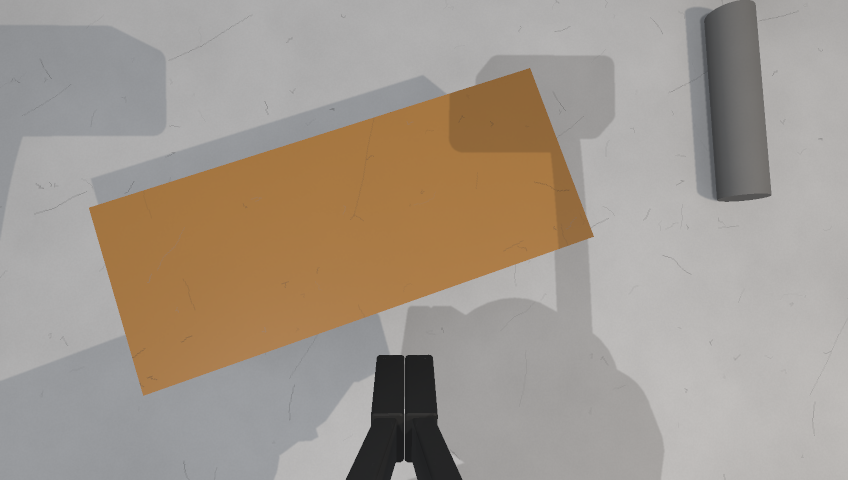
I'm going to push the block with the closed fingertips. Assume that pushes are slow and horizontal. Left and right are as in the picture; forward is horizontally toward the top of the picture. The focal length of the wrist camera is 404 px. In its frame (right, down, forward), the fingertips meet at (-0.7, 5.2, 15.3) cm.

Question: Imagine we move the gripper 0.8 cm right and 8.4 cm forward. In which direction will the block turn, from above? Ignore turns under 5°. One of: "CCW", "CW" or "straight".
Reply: CCW

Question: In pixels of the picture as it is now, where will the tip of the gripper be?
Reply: (426, 161)

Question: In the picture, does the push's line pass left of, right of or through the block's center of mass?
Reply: Right of it
